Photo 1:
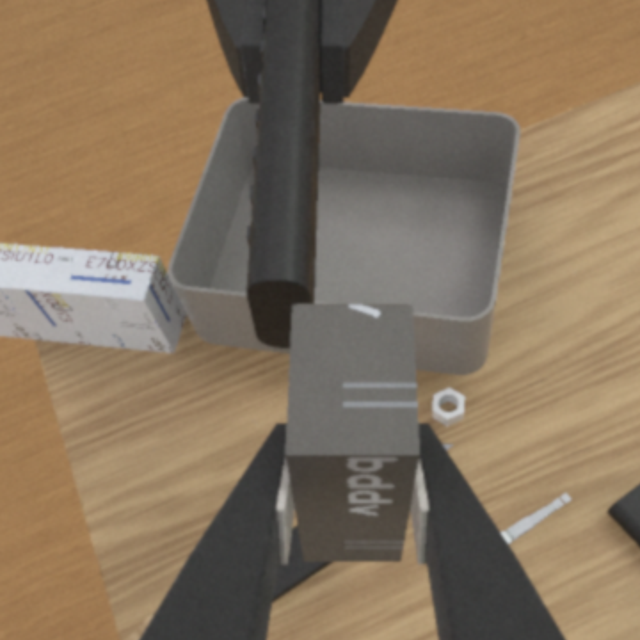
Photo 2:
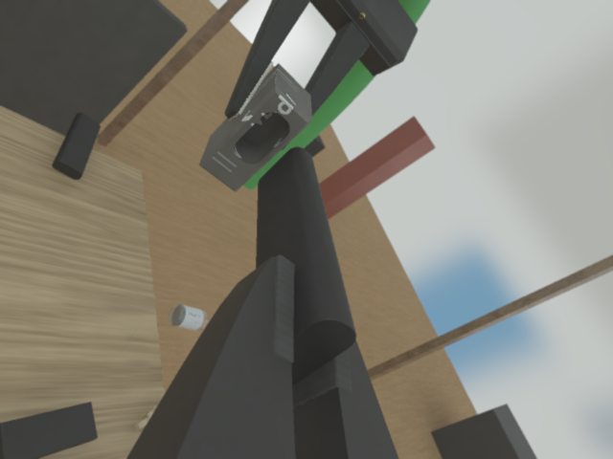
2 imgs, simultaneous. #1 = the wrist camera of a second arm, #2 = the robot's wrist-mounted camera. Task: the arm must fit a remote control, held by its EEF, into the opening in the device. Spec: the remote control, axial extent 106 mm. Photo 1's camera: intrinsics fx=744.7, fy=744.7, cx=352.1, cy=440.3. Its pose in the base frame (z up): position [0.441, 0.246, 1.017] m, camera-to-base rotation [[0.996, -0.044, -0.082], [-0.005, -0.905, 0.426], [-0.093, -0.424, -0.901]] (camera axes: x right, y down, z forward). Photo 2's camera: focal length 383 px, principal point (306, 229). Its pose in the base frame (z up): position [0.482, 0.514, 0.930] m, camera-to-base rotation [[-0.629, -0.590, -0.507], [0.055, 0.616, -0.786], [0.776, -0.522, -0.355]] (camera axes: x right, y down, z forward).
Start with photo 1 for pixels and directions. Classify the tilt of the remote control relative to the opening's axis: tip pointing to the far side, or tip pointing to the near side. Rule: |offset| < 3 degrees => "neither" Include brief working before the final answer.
Tip at (281, 317)
50 mm back along its center line: (289, 153)
If it were straight, that would be at (289, 169)
The difference has a component of 16.7 px to the near side
At about 2.98 px/mm, that's 16.7 / 2.98 = 5.6 mm
Its tail end leans asin(5.6 / 50) = 6° that way, so its tip points to the far side
So: Far side
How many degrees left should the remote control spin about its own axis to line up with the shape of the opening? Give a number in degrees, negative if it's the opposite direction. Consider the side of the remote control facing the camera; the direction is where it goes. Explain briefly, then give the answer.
Across its tip, its midline runs from (251, 317) to (311, 317)
Matched to the opening, that would run from (251, 317) to (311, 317)
So it's rolled about 0°
So: 0
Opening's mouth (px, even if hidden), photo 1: (349, 363)
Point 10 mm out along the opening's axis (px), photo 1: (349, 328)
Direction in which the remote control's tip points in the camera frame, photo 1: [-0.01, 0.93, -0.37]
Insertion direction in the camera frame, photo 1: [0.00, 0.88, -0.47]
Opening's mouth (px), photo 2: (261, 139)
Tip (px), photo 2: (285, 173)
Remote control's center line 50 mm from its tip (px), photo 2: (291, 232)
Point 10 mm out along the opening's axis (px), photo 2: (259, 149)
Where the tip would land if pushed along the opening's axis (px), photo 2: (285, 159)
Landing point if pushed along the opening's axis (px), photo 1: (278, 363)
